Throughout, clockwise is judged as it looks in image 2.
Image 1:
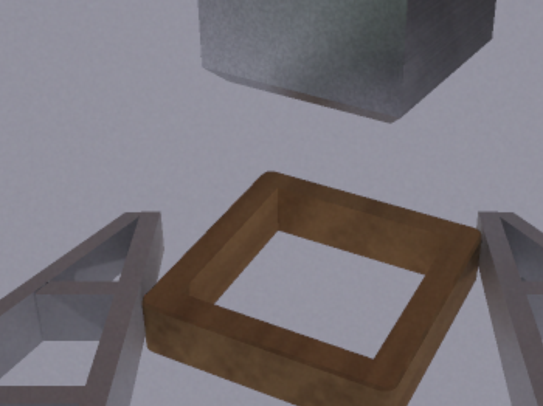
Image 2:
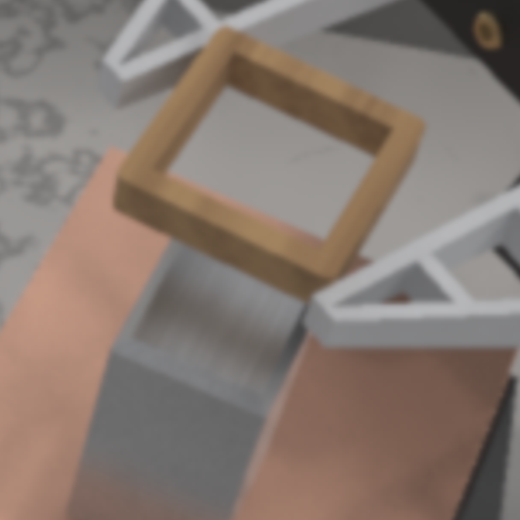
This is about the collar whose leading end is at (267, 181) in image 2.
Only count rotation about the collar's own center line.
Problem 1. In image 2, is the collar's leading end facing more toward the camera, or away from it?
Away

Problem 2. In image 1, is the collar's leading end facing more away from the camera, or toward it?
Toward

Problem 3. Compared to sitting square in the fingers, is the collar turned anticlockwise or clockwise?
Anticlockwise
